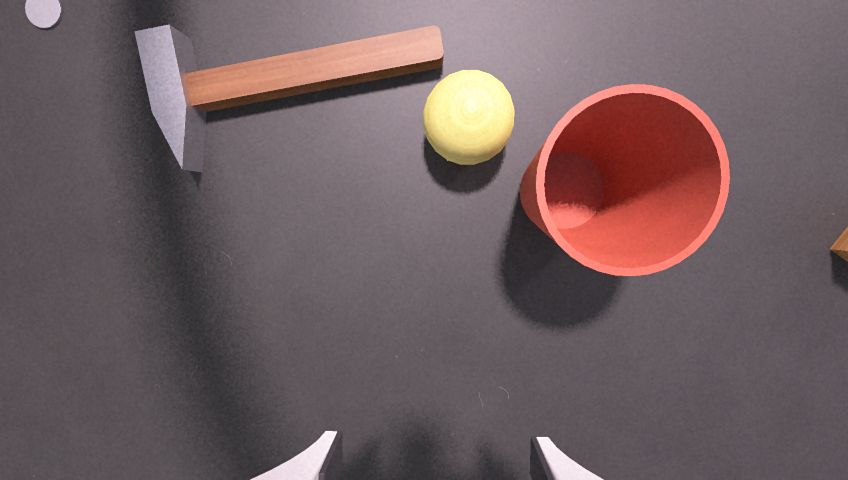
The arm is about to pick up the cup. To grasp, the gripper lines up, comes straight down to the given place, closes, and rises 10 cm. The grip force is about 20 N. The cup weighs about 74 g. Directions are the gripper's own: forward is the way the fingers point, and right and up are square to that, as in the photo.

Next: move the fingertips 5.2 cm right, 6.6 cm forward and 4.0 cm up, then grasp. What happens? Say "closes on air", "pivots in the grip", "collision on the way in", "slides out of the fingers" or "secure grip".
closes on air

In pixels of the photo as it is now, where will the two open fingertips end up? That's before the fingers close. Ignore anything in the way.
(474, 299) and (607, 301)

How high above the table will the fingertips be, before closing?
7.5 cm

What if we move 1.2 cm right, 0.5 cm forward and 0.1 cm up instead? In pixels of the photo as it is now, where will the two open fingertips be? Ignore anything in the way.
(377, 439) and (560, 444)

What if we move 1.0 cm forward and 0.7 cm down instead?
(348, 450) and (523, 455)

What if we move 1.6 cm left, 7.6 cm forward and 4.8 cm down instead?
(346, 451) and (466, 454)
